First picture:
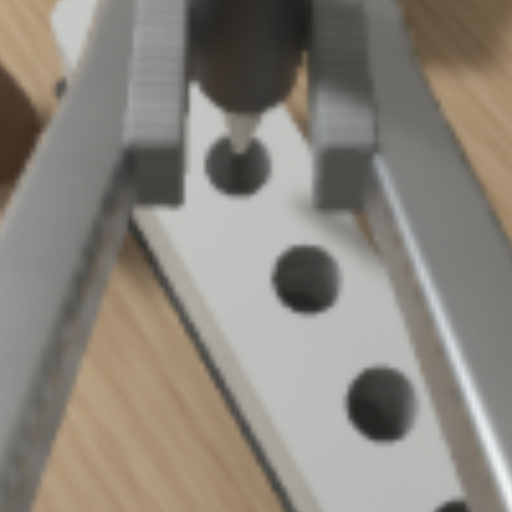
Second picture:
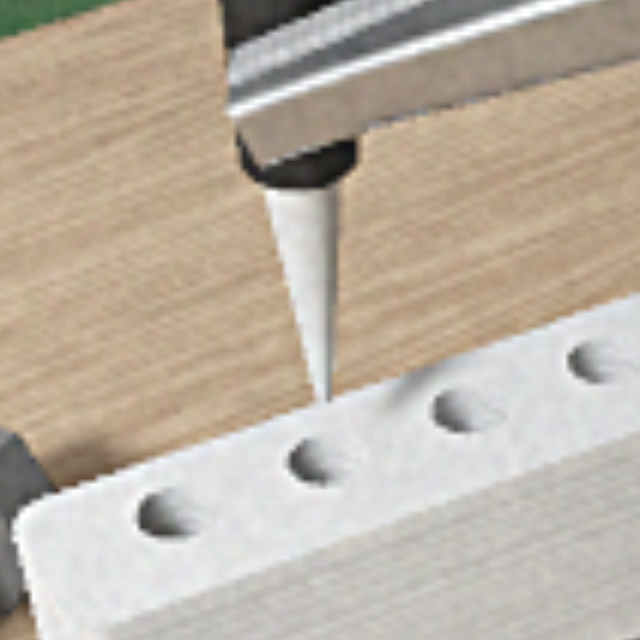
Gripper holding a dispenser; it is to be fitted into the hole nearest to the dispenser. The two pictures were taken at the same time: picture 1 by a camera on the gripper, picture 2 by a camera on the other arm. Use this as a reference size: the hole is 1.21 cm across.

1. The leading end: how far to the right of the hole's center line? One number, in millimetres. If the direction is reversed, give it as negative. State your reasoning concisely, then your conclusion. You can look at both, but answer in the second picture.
Leading end at [324, 399], hole at [328, 459]
Gap along the axis ≈ 10.8 mm
Pushed straight in, it lands at [330, 459]
Its miss has a component of 2.4 px to the right
Scale that way ≈ 6.89 px/mm
Offset = 2.4 / 6.89 = 0.3 mm
So: 0.3
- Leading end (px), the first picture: [239, 147]
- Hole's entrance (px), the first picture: [238, 164]
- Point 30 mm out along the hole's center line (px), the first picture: [242, 107]
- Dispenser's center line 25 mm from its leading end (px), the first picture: [243, 96]
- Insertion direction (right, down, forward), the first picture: [0.00, 0.46, 0.89]
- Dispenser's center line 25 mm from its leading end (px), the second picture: [309, 246]
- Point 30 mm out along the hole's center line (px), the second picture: [310, 282]
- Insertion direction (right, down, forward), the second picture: [0.03, 0.71, 0.71]
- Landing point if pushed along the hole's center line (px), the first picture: [238, 166]
